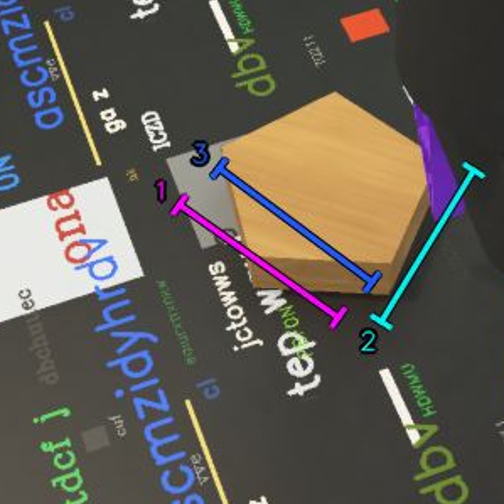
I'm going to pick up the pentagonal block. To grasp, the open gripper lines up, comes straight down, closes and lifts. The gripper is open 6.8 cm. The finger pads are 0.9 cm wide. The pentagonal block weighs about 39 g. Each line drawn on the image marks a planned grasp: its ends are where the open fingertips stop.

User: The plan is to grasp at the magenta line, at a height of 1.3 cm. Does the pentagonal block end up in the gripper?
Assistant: No.
